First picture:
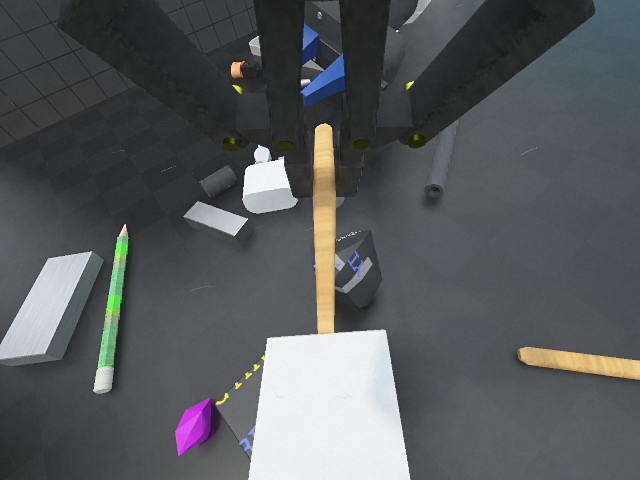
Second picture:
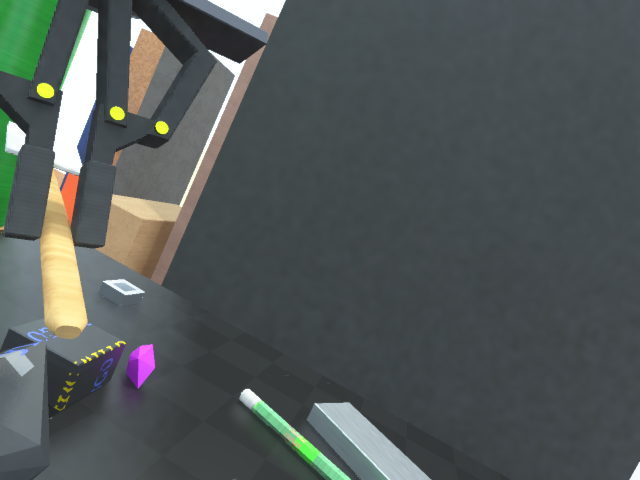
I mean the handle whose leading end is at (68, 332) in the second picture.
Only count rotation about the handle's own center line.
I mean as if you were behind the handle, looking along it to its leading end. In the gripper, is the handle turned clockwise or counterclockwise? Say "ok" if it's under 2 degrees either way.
counterclockwise
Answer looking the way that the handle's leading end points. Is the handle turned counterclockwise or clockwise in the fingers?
counterclockwise
